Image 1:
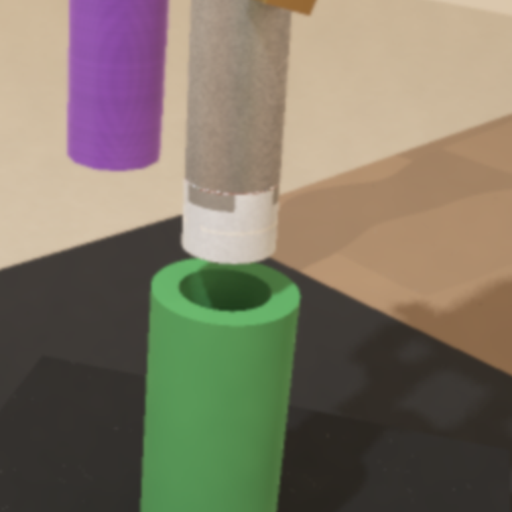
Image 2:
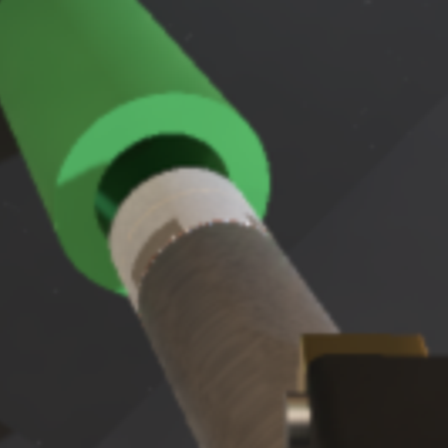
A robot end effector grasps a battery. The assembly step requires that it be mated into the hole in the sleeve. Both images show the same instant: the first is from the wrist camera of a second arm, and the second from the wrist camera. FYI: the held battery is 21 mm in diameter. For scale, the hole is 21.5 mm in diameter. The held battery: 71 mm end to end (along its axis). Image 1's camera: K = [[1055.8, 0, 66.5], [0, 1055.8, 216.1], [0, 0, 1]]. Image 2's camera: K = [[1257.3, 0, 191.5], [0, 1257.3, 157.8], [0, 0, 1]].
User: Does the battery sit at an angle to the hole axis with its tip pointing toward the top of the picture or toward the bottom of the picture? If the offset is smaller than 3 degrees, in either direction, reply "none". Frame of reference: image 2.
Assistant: none
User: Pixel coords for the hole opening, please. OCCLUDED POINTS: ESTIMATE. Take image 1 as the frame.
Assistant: (224, 289)
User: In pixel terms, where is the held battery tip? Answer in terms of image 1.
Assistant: (228, 246)
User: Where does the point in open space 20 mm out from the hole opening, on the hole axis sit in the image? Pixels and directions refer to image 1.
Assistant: (231, 209)
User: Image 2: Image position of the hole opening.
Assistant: (163, 198)
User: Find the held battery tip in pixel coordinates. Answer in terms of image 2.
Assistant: (179, 232)
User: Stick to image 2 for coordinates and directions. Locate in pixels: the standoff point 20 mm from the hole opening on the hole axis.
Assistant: (202, 257)
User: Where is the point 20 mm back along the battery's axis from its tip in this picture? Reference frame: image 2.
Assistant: (221, 304)
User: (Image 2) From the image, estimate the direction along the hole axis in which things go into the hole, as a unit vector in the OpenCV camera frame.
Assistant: [-0.28, -0.38, 0.88]
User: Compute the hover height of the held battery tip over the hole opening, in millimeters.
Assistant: 10.6
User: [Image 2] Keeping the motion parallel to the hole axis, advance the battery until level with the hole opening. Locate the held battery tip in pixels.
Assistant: (160, 202)
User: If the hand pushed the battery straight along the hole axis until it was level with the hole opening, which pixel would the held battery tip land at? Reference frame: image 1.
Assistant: (225, 287)
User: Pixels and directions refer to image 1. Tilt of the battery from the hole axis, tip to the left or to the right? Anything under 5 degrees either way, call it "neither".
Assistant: neither
